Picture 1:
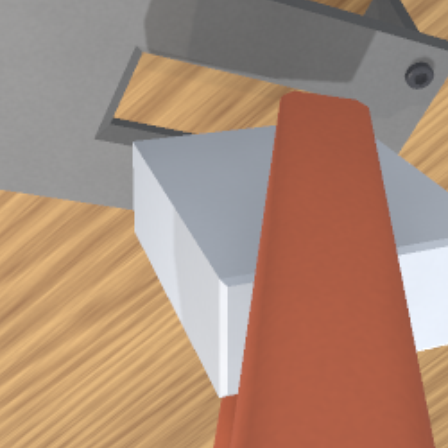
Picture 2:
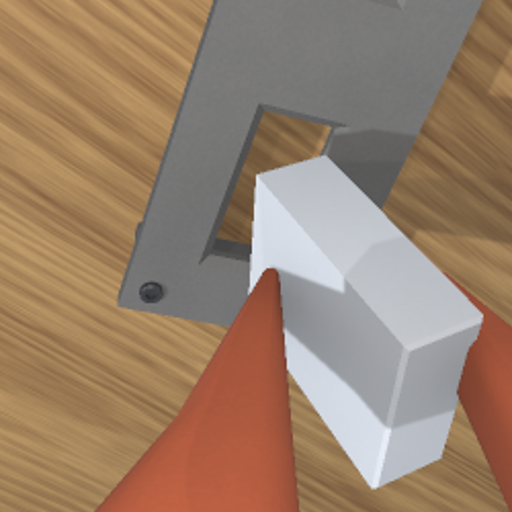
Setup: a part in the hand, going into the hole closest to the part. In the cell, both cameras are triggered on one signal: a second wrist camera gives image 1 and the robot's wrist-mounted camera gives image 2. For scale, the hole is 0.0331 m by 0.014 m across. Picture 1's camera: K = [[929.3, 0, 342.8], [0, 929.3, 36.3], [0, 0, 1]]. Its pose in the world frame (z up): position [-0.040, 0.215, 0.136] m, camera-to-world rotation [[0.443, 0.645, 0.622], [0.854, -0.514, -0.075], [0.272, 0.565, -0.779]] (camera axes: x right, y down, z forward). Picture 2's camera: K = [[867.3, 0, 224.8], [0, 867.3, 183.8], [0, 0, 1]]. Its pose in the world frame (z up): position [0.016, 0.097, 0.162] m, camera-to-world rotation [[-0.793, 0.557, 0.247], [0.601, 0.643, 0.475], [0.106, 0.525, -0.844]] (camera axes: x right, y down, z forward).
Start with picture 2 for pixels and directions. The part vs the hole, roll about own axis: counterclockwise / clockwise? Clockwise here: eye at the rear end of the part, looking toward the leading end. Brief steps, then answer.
Across its leading end, its midline runs from (253, 245) to (312, 226)
Matched to the hole, that would run from (255, 236) to (309, 234)
So it's rolled about 18° counterclockwise
So: counterclockwise

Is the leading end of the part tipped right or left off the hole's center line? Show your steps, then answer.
Leading end at (283, 235)
30 mm back along its center line: (379, 352)
If it were straight, that would be at (315, 351)
The difference has a component of 62.1 px right
At about 6.62 px/mm, that's 62.1 / 6.62 = 9.4 mm
Its rear end leans asin(9.4 / 30) = 18° that way, so its leading end points left
So: left

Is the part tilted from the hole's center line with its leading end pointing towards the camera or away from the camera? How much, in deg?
12° towards

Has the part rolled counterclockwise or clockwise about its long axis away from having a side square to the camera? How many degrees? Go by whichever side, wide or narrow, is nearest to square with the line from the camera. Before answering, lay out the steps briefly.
Across its leading end, its midline runs from (253, 245) to (312, 226)
Square to the camera, that would run from (256, 257) to (309, 214)
So it's rolled about 32° clockwise
So: 32° clockwise
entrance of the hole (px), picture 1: (228, 117)
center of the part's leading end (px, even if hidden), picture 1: (243, 170)
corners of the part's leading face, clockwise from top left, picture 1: (136, 143), (341, 120), (339, 194), (137, 224)
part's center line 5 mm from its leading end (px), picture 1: (254, 183)
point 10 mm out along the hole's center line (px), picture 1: (240, 160)
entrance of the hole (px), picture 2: (271, 198)
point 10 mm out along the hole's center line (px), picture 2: (280, 228)
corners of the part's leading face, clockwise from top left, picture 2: (257, 174), (320, 156), (304, 287), (249, 307)
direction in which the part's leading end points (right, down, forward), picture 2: [-0.45, -0.56, 0.70]
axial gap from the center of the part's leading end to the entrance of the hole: 12.3 mm
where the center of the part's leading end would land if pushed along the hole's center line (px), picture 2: (272, 198)
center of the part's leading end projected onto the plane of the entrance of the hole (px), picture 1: (228, 117)
